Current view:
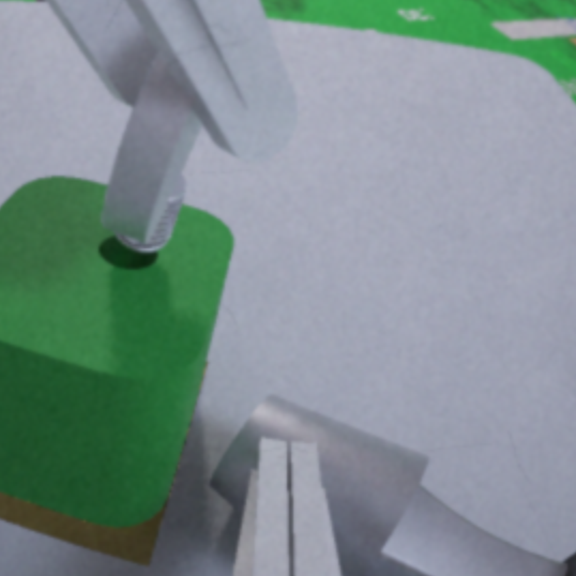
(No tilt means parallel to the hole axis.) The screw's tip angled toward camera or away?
away
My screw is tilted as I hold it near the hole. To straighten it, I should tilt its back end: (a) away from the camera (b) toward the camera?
a
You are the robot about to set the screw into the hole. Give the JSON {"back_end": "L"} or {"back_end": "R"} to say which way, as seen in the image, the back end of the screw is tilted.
{"back_end": "R"}
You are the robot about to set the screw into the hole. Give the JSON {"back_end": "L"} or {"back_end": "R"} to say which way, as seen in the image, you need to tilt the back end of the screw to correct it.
{"back_end": "L"}
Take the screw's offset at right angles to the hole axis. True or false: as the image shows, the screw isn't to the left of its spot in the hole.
True
